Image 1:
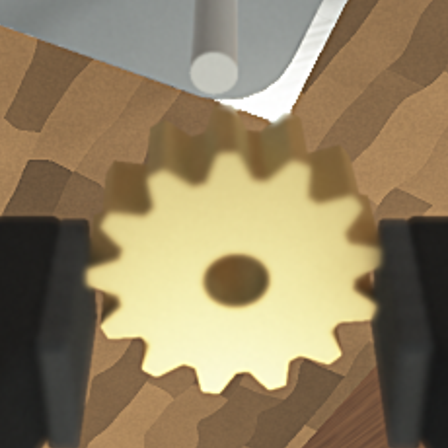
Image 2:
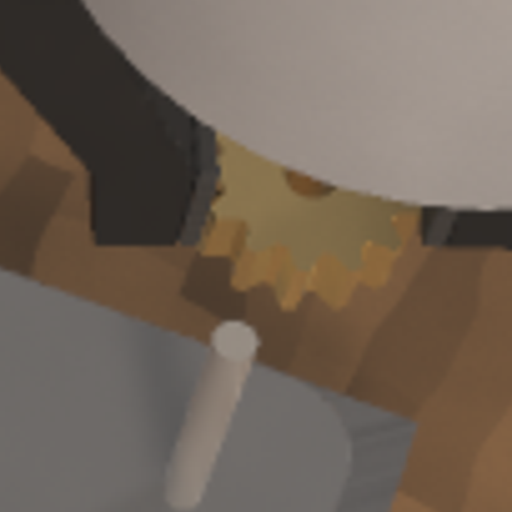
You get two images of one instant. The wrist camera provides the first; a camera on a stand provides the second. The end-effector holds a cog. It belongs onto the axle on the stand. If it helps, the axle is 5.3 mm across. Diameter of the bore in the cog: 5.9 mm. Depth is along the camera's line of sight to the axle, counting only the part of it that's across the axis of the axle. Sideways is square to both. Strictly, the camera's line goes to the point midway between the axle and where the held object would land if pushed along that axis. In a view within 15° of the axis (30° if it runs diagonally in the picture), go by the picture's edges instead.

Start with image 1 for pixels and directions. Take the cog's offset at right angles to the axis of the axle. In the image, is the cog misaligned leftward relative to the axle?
No
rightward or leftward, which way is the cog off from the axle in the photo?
rightward
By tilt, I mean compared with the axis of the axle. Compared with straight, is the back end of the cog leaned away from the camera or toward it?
Toward the camera
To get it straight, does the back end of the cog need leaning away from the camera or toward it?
Away from the camera
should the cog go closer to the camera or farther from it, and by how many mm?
farther from the camera, 1.1 mm
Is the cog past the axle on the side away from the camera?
No
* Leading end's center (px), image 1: (232, 226)
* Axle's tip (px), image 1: (214, 73)
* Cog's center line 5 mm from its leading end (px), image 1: (234, 258)
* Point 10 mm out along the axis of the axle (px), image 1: (212, 120)
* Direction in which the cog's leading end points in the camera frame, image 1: [-0.04, -0.53, 0.85]
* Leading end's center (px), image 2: (294, 215)
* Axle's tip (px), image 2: (235, 340)
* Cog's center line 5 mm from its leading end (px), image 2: (304, 192)
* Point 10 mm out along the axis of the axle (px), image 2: (248, 303)
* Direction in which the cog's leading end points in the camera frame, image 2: [-0.02, 0.58, 0.81]
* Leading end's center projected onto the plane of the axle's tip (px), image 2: (251, 332)
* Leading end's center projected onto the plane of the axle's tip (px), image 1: (232, 64)
